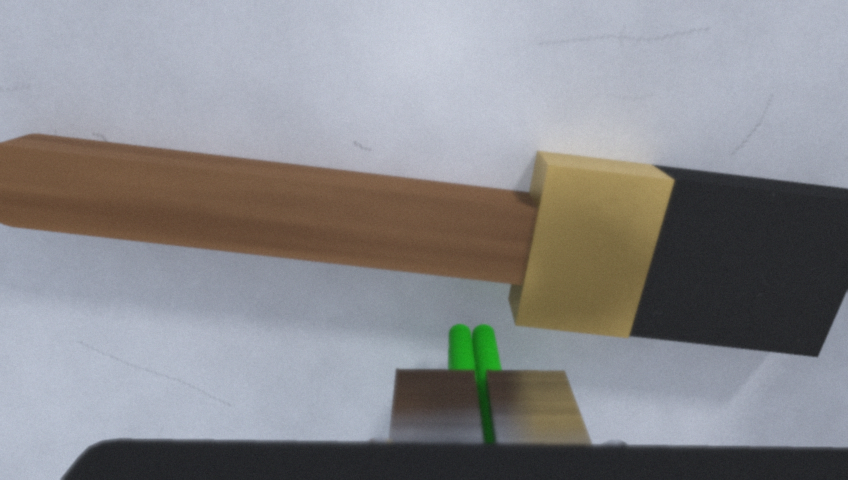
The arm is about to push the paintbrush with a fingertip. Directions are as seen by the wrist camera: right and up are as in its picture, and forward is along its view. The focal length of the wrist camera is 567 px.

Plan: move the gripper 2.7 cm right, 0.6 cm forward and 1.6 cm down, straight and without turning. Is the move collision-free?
Yes

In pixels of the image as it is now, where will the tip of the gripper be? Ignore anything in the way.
(573, 421)
